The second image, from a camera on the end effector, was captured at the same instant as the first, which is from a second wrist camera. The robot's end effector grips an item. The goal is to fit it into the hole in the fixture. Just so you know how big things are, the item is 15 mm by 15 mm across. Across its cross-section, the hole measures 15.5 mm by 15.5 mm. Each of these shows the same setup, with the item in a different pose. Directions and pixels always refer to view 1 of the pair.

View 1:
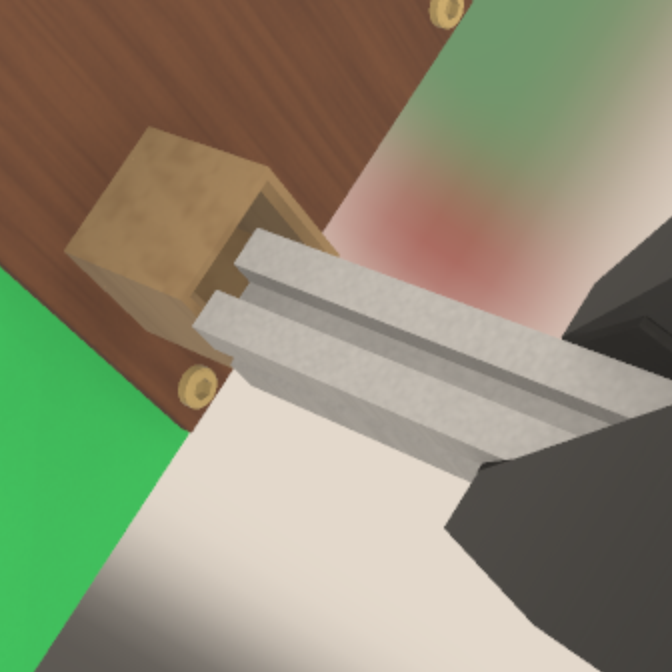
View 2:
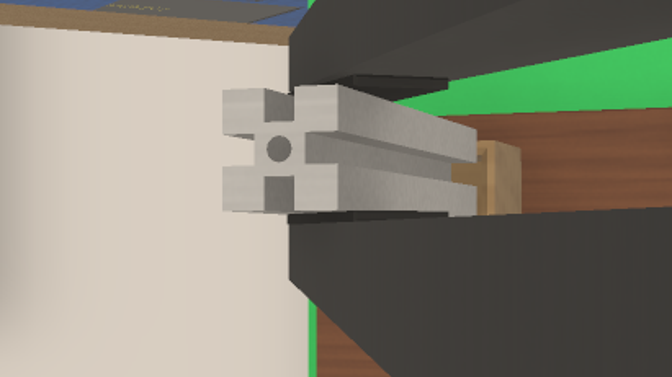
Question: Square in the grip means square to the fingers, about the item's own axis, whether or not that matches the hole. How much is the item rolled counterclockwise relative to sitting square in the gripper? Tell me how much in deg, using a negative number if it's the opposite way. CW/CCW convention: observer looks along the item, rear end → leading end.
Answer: 0.0

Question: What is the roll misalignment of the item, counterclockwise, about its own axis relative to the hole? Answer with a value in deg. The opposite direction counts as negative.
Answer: 0.0

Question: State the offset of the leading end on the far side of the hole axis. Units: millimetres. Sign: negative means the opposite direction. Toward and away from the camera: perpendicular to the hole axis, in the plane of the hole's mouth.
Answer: -1.3

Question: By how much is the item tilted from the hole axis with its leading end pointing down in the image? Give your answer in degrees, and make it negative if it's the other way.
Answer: 0.0
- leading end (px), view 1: [254, 308]
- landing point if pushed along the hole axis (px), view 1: [245, 304]
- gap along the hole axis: 1.6 mm

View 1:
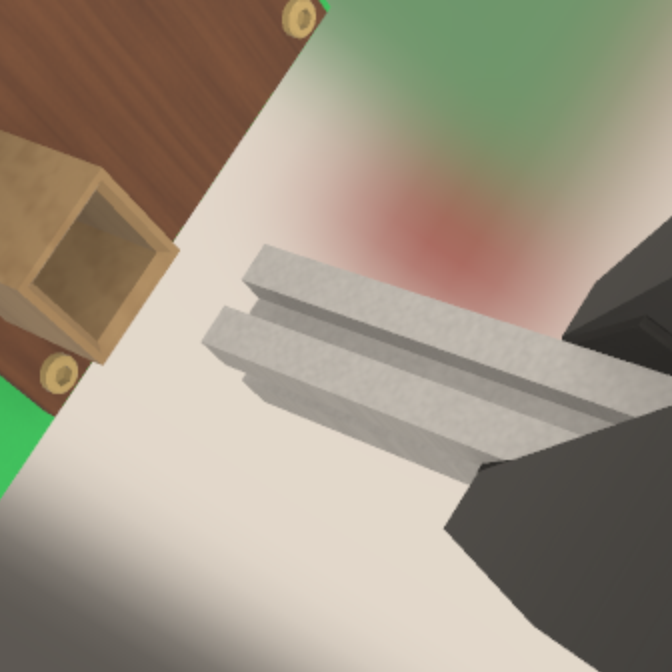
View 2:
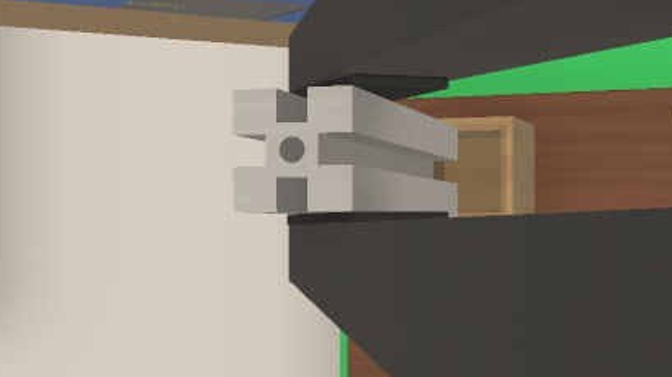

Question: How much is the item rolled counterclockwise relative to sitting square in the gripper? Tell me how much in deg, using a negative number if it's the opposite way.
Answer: 0.0

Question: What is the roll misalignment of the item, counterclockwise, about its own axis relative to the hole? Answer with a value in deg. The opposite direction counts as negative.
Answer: 0.0

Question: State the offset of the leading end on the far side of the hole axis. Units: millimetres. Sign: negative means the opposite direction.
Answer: 0.9

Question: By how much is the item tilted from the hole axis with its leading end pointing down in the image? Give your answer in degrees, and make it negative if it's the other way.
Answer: 1.6
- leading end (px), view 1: [264, 324]
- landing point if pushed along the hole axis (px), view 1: [110, 261]
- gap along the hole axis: 30.3 mm

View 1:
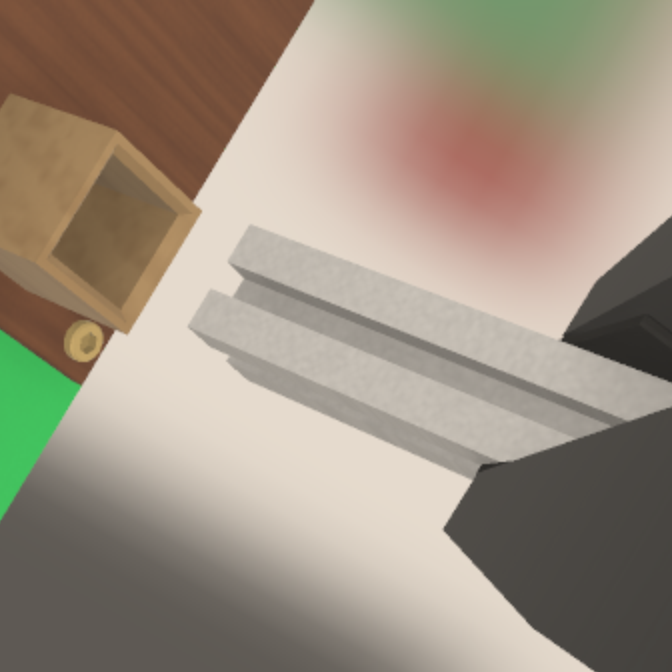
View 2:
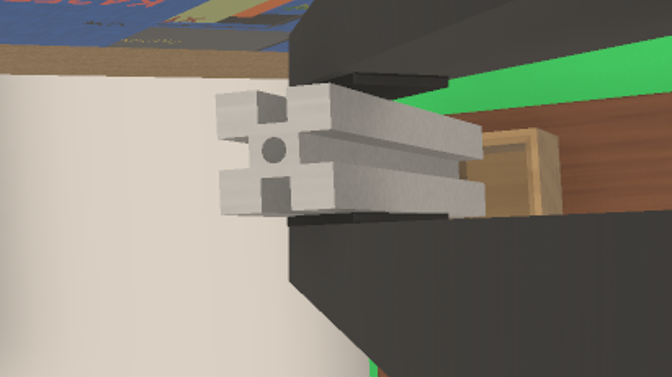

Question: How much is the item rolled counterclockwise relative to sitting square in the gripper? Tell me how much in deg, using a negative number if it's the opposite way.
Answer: 2.7

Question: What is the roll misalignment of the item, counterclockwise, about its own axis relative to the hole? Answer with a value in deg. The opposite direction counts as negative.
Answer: -0.9

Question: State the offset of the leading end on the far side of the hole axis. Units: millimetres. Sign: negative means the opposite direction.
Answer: 1.7

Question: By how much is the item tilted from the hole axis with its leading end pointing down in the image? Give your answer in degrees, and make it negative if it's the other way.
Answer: -0.2
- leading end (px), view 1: [248, 304]
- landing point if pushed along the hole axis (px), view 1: [125, 254]
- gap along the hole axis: 23.7 mm

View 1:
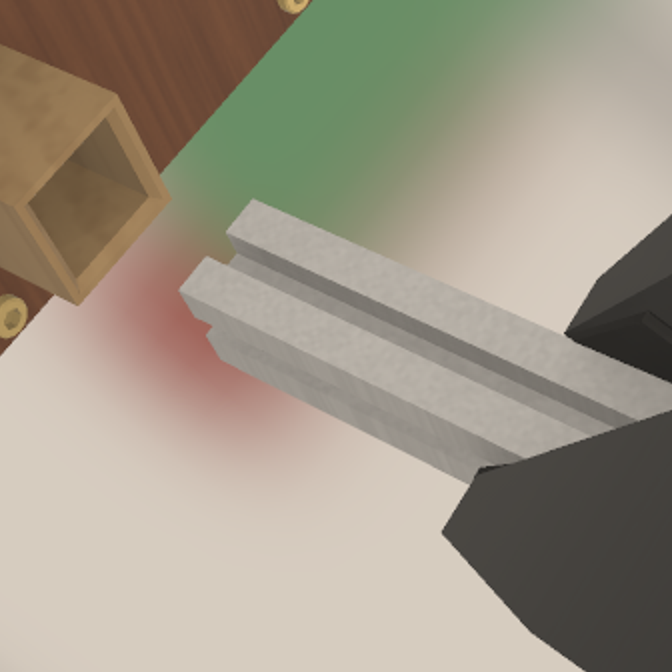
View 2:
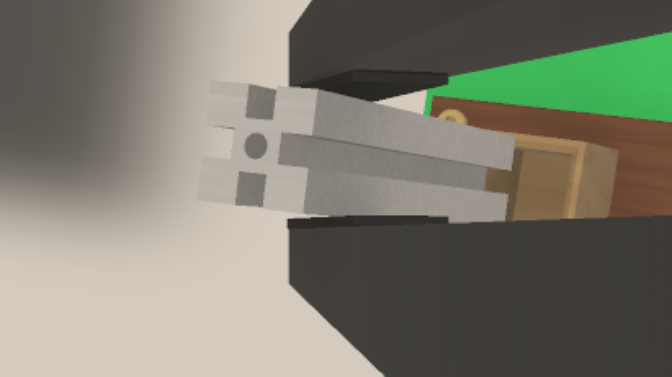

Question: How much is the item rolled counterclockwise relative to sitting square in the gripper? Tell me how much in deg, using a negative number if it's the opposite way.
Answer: -7.2

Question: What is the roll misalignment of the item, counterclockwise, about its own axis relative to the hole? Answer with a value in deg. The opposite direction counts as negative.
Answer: 1.8

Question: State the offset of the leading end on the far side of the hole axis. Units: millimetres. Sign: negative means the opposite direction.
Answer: 1.2

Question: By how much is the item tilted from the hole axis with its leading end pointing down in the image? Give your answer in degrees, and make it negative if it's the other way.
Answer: 0.0
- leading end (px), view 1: [236, 281]
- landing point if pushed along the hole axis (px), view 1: [98, 215]
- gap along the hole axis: 24.3 mm
